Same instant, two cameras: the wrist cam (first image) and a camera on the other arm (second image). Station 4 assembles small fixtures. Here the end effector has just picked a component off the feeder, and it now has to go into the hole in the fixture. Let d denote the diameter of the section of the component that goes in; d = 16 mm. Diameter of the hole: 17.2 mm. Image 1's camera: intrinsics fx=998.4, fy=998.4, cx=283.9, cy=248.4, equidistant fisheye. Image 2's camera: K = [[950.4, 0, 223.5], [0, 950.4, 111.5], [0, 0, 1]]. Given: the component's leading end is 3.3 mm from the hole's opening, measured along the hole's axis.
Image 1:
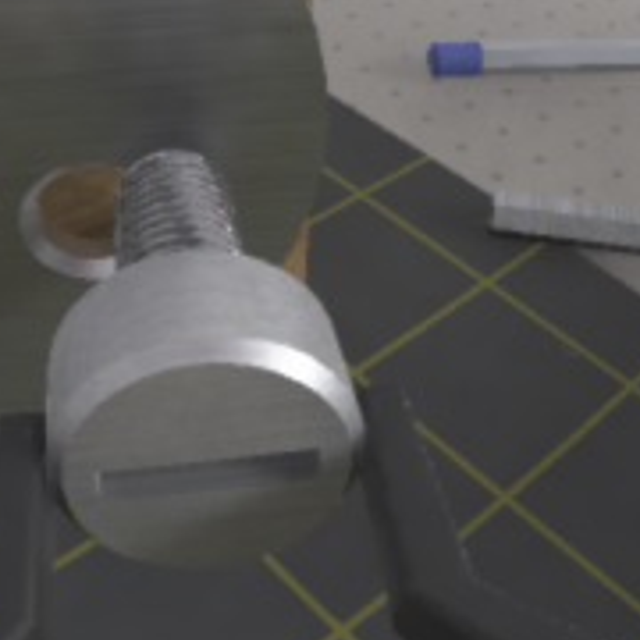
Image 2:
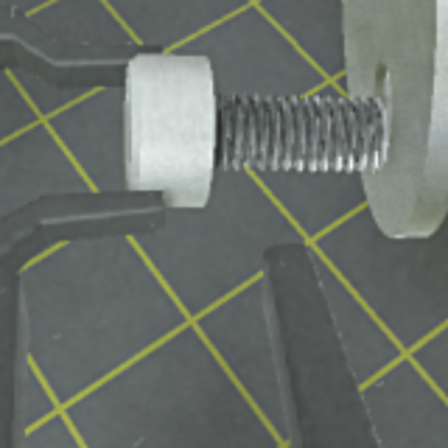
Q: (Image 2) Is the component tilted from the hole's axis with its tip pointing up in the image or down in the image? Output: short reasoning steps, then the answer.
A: Tip at (377, 134)
50 mm back along its center line: (136, 130)
If it were straight, that would be at (136, 144)
The difference has a component of 13.9 px up in the image
At about 4.93 px/mm, that's 13.9 / 4.93 = 2.8 mm
Its back end leans asin(2.8 / 50) = 3° that way, so its tip points down in the image
Answer: Down
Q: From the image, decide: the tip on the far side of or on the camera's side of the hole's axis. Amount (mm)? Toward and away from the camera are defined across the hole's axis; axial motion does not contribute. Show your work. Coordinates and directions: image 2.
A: Image 2: tip at (377, 134), hole at (382, 105)
Image 1: tip at (172, 199), hole at (93, 223)
Let g be the gap along the axis, d the offset away from image 2's camera, and s the offset downward in image 2
s ≈ 6.2 mm
In image 2 it looks 1.3 mm out along the axis: 0.98 g + 0.18 d = 1.3
In image 1 it looks -3.6 mm out along the axis: 0.64 g + 0.69 d + 0.33 s = -3.6
Solving: g = 3.4 mm, d = -11.3 mm
Answer: Camera's side, 11.3 mm
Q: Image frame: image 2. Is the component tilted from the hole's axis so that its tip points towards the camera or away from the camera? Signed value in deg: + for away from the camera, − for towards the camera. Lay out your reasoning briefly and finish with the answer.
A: If it were straight, the component would be seen about 80° from end-on
It's seen about 72° from end-on
Its back end leans 80 - 72 = 8° towards the camera, so its tip points away from the camera
Answer: +8
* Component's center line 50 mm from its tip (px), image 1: (206, 463)
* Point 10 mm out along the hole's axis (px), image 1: (92, 271)
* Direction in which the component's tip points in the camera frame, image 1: [-0.16, -0.54, 0.83]
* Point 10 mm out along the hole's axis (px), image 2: (337, 107)
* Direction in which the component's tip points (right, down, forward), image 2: [0.99, 0.02, 0.16]
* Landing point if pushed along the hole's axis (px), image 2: (393, 134)
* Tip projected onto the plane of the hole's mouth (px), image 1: (171, 184)
